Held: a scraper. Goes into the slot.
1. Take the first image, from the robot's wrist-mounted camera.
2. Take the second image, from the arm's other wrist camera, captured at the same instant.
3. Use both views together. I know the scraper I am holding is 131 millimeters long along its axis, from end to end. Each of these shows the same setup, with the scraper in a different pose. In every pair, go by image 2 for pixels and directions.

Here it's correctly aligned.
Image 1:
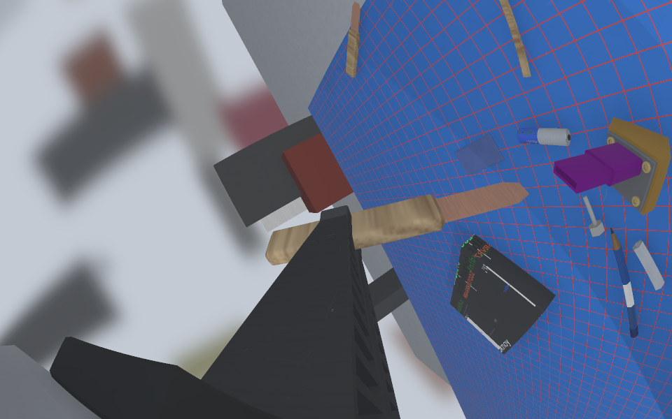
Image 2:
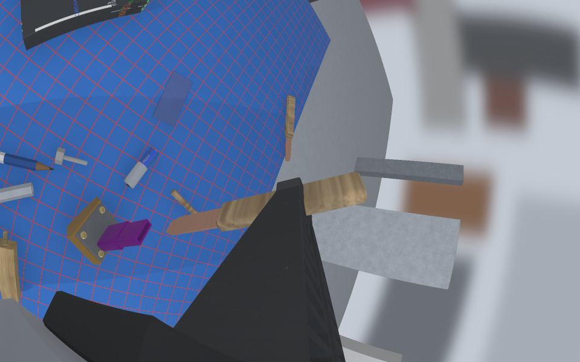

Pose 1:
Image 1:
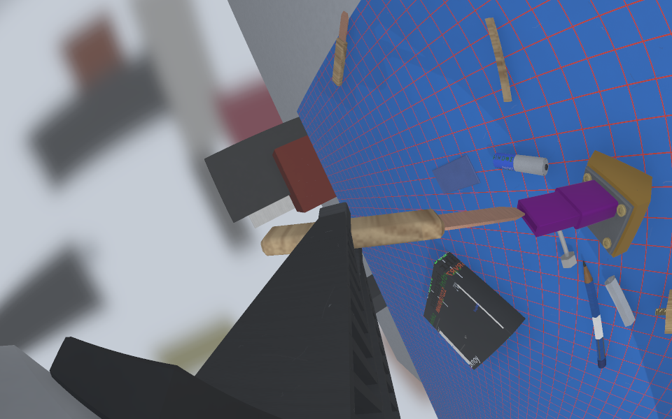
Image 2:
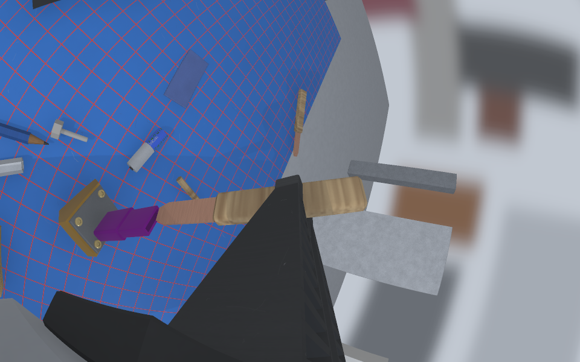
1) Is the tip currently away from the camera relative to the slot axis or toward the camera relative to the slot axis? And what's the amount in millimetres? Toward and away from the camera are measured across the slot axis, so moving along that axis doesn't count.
Away, 4.7 mm
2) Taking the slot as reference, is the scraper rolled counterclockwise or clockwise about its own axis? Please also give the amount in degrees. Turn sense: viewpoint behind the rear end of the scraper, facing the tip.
Counterclockwise, 17°
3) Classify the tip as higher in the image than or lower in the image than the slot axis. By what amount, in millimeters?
Higher, 3.5 mm
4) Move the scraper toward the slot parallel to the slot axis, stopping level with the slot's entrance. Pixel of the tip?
(156, 214)
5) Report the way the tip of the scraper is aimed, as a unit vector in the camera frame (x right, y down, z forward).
[-0.99, 0.12, 0.12]
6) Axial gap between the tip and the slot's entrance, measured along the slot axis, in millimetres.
1.4 mm

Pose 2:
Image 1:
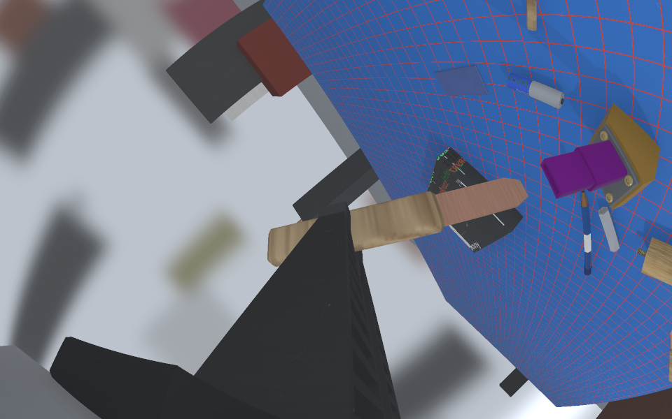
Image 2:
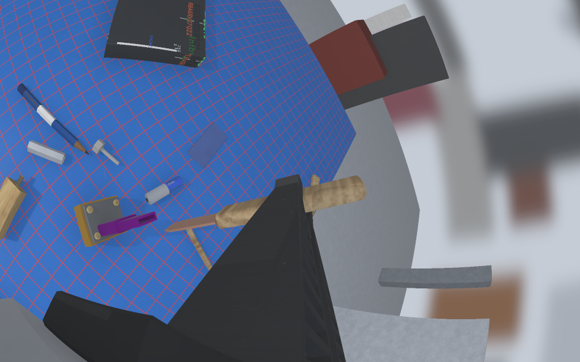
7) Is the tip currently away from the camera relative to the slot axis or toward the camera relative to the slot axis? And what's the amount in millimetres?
Toward, 3.5 mm
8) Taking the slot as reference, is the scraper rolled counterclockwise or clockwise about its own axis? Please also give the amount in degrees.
Counterclockwise, 8°
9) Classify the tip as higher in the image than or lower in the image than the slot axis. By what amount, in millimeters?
Lower, 9.4 mm
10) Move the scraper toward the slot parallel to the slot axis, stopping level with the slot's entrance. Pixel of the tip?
(146, 231)
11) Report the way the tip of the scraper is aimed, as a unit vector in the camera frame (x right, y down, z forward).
[-0.95, 0.23, 0.20]
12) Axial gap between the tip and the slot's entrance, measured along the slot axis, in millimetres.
25.7 mm

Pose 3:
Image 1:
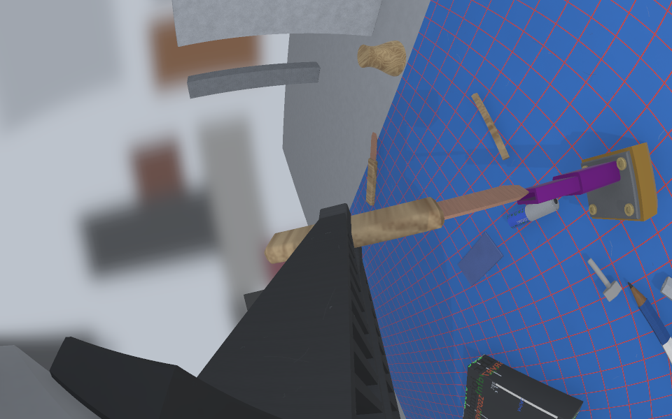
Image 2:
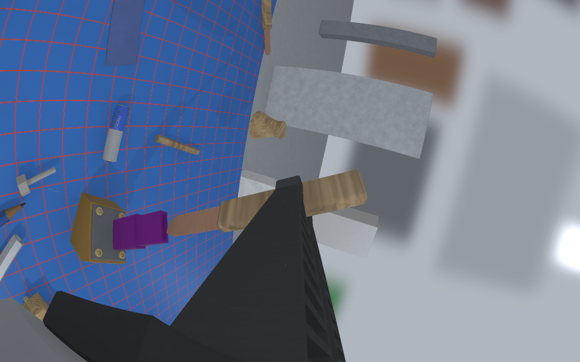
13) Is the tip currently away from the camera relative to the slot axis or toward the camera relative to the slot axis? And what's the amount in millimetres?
Away, 4.0 mm
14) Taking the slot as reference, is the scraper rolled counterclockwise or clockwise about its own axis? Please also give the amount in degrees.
Clockwise, 24°
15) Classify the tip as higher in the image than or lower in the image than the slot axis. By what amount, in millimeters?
Lower, 0.8 mm
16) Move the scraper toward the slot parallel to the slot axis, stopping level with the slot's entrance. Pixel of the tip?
(168, 227)
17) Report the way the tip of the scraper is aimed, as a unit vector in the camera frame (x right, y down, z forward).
[-0.95, 0.23, 0.20]
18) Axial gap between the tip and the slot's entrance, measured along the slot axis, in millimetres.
0.1 mm

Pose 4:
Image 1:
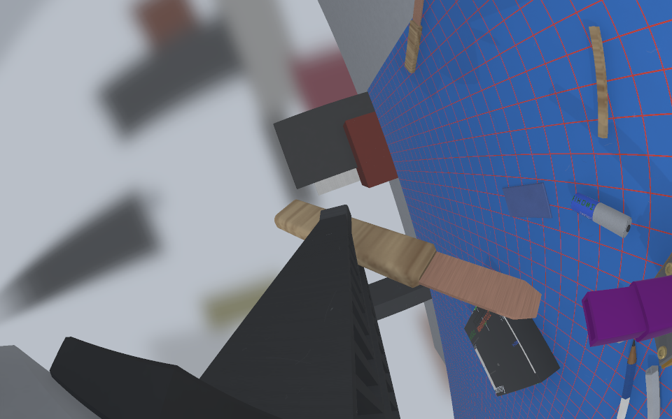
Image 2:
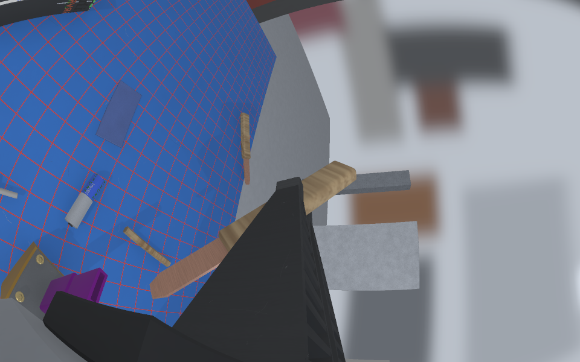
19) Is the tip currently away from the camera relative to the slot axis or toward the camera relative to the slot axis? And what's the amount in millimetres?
Away, 9.8 mm
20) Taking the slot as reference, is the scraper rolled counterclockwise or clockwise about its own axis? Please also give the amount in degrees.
Counterclockwise, 2°
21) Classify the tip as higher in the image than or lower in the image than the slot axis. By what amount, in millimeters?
Lower, 9.0 mm
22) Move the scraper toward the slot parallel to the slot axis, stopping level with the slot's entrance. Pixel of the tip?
(114, 299)
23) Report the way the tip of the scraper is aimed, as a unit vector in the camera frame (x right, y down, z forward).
[-0.79, 0.47, -0.39]
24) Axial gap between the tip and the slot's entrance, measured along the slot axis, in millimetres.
29.6 mm
